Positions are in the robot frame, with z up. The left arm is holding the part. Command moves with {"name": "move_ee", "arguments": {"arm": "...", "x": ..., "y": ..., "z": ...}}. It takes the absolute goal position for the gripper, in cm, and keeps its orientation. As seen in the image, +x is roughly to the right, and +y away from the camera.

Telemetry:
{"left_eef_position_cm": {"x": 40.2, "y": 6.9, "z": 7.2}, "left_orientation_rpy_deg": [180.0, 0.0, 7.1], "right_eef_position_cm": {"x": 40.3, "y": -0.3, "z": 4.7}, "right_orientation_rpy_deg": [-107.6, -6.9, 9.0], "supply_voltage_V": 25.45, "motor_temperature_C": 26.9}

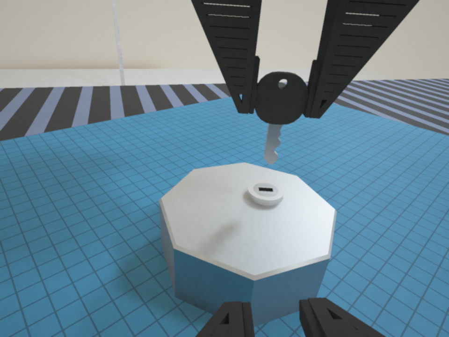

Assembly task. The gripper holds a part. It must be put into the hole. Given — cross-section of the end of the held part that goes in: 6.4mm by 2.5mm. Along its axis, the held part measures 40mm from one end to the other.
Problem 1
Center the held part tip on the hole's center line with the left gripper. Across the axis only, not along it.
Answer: {"name": "move_ee", "arguments": {"arm": "left", "x": 40.2, "y": 6.9, "z": 7.2}}
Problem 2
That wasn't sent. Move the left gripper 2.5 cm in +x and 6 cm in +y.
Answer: {"name": "move_ee", "arguments": {"arm": "left", "x": 42.7, "y": 12.9, "z": 7.2}}
